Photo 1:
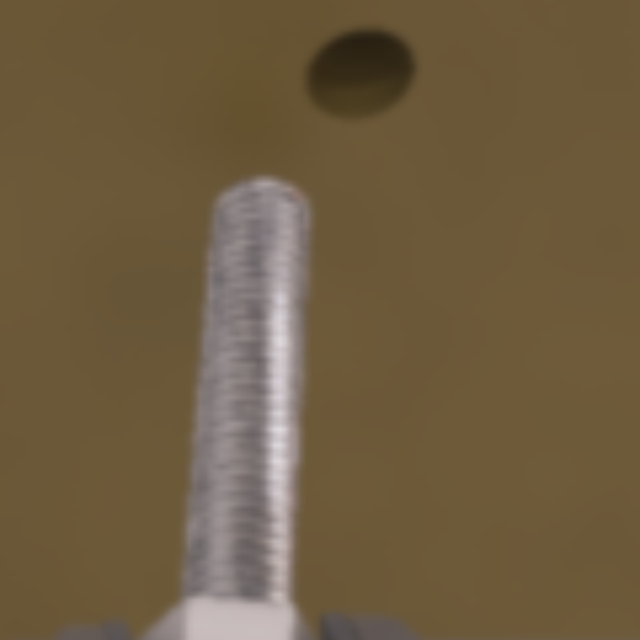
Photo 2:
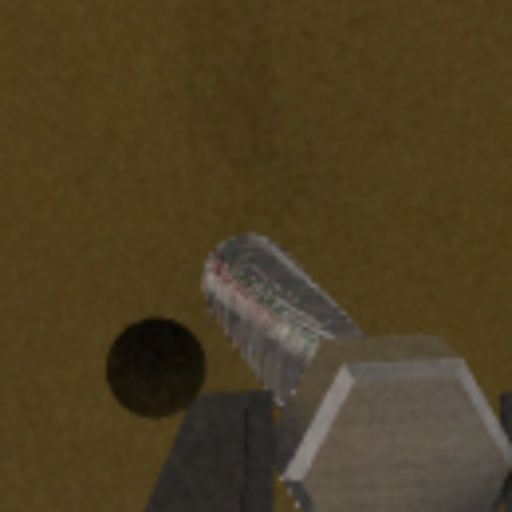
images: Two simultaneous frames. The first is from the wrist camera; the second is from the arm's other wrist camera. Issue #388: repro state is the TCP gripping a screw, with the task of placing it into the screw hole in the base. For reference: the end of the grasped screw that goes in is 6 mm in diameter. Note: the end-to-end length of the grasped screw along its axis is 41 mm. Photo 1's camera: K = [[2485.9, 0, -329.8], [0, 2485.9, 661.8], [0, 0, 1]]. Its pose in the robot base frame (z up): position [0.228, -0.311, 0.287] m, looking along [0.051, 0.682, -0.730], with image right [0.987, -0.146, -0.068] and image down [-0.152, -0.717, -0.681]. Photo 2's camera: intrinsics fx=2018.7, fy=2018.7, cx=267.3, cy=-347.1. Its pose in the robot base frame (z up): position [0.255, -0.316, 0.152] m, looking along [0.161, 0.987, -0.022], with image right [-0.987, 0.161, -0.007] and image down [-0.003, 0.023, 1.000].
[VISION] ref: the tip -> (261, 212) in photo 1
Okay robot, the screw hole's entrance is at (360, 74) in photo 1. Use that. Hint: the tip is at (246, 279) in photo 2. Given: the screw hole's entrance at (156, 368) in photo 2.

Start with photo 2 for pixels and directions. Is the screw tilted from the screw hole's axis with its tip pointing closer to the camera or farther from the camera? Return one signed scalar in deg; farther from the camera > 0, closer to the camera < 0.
4.1
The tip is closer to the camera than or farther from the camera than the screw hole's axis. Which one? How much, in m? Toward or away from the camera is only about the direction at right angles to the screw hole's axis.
Closer, 0.007 m
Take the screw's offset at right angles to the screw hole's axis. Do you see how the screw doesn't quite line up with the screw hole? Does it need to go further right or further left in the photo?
It needs to go further left.
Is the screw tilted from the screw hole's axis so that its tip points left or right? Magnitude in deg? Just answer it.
Left, 7.8°
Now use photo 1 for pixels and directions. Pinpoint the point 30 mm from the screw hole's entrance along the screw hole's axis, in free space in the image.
(430, 392)
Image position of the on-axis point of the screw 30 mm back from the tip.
(237, 570)
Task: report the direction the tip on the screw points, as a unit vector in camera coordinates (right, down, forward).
[0.19, -0.78, 0.60]
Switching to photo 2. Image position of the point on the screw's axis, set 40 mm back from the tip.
(398, 465)
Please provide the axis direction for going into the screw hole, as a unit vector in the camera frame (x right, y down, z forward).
[-0.05, 0.02, 1.00]
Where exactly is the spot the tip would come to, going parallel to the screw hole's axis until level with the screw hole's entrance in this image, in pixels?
(244, 259)
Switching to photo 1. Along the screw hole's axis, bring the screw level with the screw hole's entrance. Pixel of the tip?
(254, 169)
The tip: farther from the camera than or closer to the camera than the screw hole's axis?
Farther
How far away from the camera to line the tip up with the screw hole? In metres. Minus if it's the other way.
-0.005
